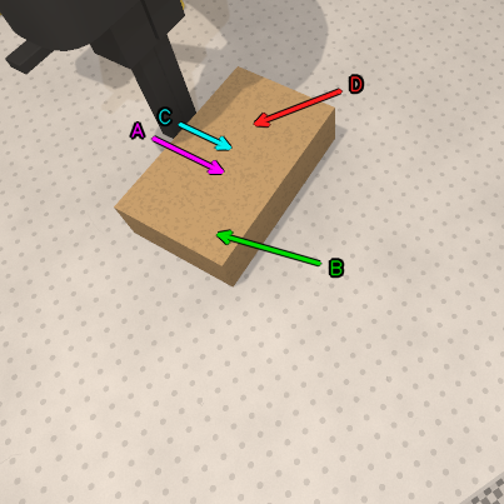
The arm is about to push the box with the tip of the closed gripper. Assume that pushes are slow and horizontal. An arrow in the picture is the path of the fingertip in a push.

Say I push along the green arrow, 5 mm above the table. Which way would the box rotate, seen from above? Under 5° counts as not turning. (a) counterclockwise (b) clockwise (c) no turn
b
